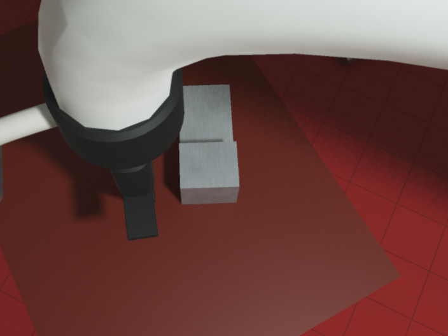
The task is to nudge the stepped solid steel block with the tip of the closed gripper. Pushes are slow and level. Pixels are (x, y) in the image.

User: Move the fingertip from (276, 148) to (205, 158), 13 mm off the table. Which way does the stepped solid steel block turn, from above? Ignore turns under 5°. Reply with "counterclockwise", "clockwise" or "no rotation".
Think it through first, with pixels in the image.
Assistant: In the image, it goes mostly left.
The center of mass is at (207, 157).
The push's line passes through the center of mass.
Pushing left, through the center of mass, slides it with almost no turn.
Answer: no rotation
